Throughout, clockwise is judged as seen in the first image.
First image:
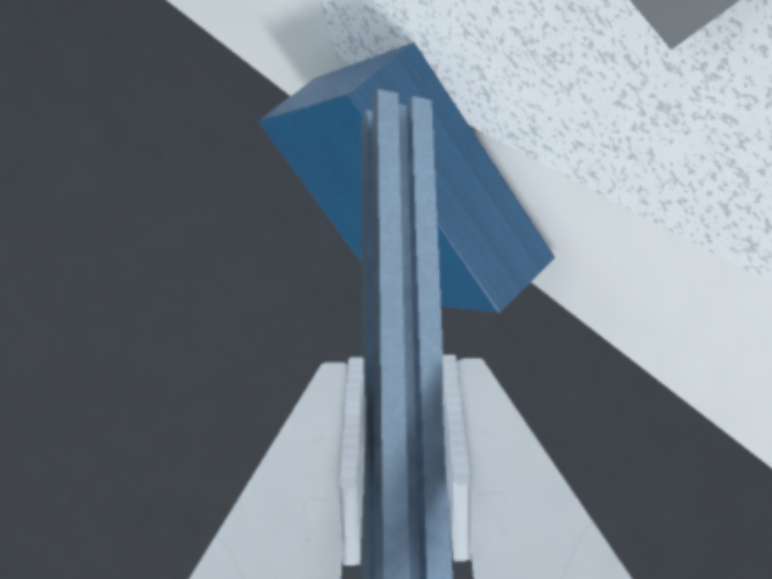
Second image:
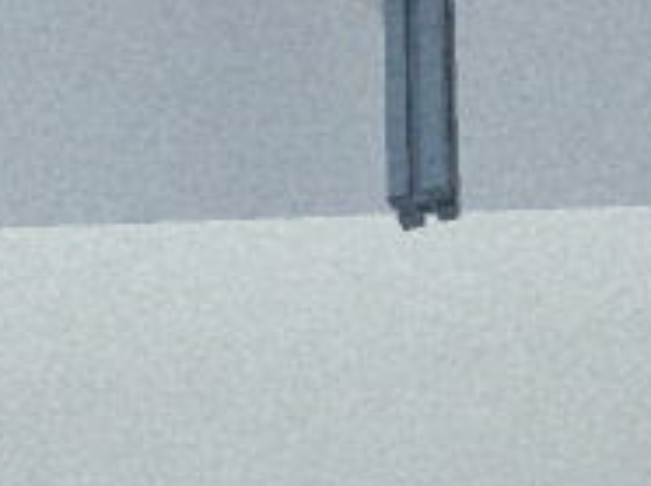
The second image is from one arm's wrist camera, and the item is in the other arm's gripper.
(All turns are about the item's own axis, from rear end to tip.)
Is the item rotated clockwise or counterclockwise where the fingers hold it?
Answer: clockwise
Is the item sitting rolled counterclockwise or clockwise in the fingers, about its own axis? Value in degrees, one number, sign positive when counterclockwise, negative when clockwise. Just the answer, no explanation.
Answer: -19
